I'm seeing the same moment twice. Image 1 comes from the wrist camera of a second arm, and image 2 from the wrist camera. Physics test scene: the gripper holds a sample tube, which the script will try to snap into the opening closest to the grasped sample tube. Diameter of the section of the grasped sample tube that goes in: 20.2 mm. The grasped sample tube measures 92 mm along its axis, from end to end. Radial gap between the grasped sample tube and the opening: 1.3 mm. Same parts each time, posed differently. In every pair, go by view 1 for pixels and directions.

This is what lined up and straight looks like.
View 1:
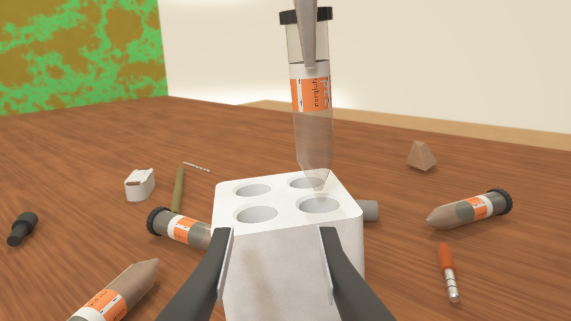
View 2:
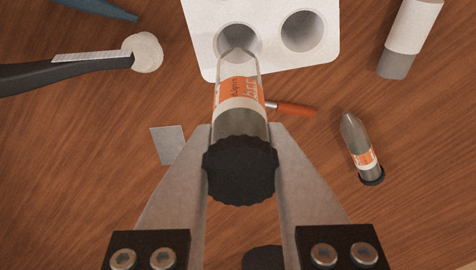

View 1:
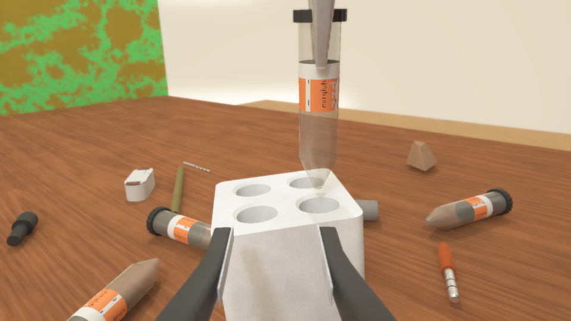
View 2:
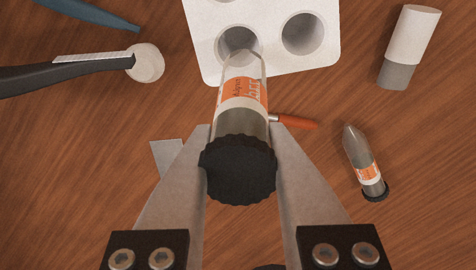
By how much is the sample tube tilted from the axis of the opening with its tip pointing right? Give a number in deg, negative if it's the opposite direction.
-4.3
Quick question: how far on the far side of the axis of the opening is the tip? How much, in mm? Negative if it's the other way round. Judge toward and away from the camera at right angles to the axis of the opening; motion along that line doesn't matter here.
3
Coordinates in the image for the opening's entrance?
[319, 202]

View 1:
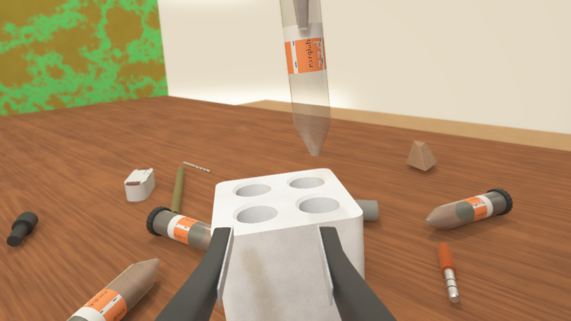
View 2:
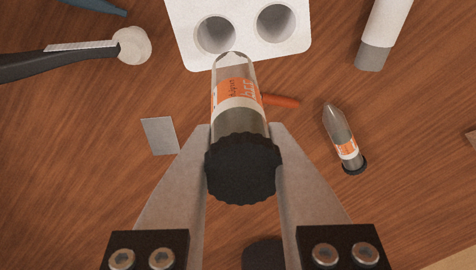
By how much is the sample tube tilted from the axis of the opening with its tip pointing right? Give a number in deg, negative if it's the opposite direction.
1.9
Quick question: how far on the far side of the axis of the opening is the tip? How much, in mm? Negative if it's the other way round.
9
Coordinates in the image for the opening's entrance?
[319, 202]
